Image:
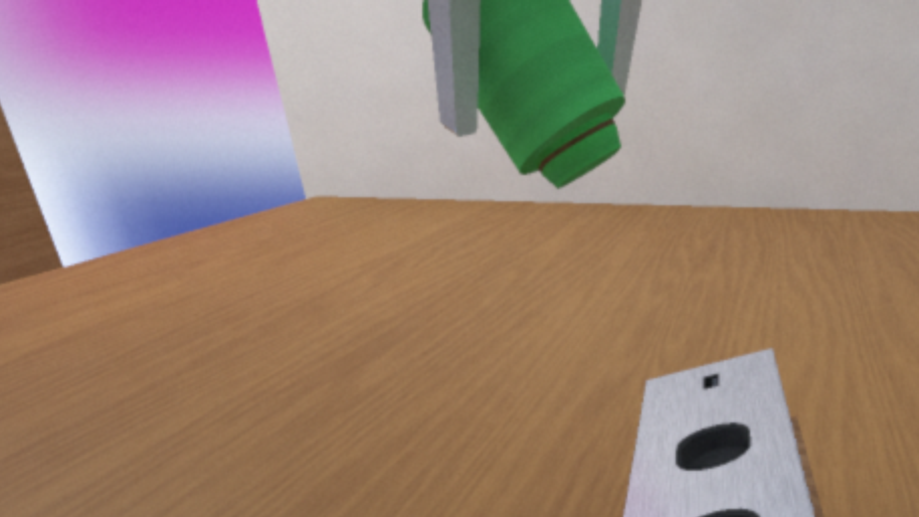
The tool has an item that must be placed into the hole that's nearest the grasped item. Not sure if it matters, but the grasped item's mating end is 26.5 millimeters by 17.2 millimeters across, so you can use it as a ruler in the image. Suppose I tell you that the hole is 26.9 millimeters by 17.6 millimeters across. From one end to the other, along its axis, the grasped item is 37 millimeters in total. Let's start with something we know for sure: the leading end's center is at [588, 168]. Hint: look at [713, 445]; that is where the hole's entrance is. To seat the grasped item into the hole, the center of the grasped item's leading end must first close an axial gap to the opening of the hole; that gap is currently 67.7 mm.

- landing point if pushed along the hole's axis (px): [684, 454]
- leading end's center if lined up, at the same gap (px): [623, 159]
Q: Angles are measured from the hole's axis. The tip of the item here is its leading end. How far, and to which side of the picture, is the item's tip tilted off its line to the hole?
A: 15° to the right
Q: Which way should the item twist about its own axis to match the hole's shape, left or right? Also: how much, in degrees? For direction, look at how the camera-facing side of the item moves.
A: 19° left
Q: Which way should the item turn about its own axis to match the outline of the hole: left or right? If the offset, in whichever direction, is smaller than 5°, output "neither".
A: left
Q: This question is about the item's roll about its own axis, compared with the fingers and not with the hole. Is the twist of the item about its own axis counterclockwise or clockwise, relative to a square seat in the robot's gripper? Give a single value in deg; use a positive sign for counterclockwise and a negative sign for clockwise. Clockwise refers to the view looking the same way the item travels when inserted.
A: -33
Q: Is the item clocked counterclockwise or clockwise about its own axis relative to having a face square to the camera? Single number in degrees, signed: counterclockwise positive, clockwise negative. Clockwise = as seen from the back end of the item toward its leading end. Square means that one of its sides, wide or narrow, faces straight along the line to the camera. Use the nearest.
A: 11
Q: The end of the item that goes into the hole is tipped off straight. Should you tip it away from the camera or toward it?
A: away
